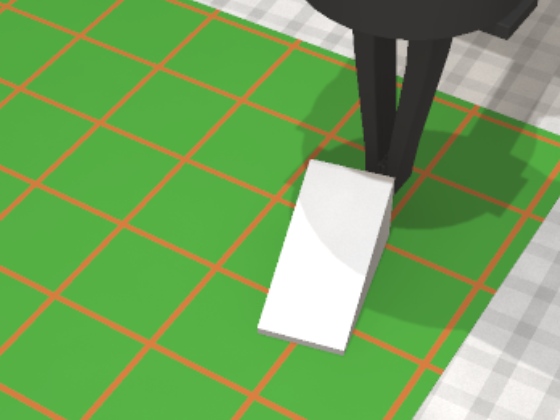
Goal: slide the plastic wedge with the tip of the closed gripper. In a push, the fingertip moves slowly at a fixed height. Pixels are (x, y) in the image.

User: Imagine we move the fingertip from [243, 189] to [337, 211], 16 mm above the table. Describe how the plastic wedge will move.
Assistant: It slides, and turns clockwise by about 30° (seen from above).
